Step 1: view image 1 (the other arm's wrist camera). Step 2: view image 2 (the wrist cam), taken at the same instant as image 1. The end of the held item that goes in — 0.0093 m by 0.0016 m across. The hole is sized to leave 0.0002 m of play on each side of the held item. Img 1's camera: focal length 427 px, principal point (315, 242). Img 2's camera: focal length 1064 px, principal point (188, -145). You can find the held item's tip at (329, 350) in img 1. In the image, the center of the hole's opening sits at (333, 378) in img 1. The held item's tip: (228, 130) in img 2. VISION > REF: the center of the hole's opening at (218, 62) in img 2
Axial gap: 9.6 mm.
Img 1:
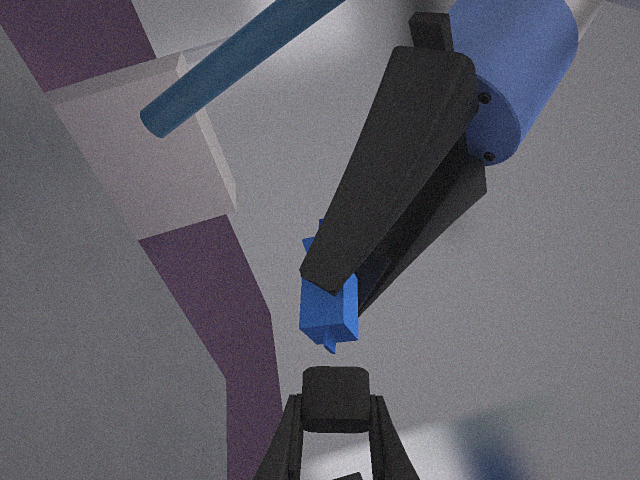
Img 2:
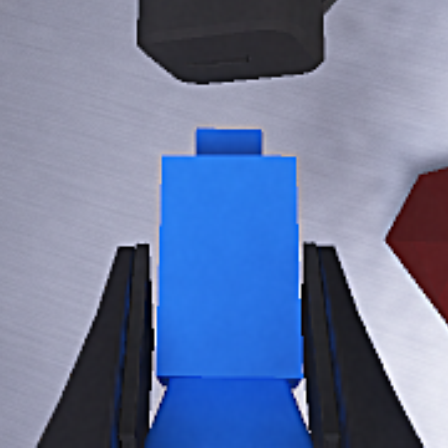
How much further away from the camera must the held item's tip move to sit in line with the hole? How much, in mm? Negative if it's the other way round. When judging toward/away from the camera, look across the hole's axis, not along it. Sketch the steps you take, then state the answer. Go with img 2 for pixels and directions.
Img 2: tip at (228, 130), hole at (218, 62)
Img 1: tip at (329, 350), hole at (333, 378)
Let g be the gap along the axis, d the offset away from img 2's camera, and s the offset to the right in img 2
s ≈ 1.4 mm
In img 2 it looks 9.4 mm out along the axis: 0.95 g + 0.33 d = 9.4
In img 1 it looks -1.4 mm across the axis (right is positive): -0.94 d - 0.34 s = -1.4
Solving: g = 9.6 mm, d = 1.0 mm
Answer: -1.0
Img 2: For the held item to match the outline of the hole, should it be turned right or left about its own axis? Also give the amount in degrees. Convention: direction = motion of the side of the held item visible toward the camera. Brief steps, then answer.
Across its tip, its midline runs from (198, 130) to (259, 130)
Matched to the hole, that would run from (200, 133) to (257, 127)
So it's rolled about 19° right
Answer: Left, 19 deg
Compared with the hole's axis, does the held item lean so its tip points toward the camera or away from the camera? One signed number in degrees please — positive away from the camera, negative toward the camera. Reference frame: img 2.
1
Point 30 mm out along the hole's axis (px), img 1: (333, 299)
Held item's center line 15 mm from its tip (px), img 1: (329, 311)
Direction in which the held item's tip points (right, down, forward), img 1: [-0.03, 0.84, -0.54]
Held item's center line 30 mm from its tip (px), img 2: (229, 366)
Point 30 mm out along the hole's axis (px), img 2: (217, 284)
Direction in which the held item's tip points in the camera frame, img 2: [0.02, -0.86, 0.51]
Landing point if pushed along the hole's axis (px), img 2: (228, 64)
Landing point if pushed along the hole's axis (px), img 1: (329, 377)
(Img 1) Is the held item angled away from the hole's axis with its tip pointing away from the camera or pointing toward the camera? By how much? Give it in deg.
0 deg
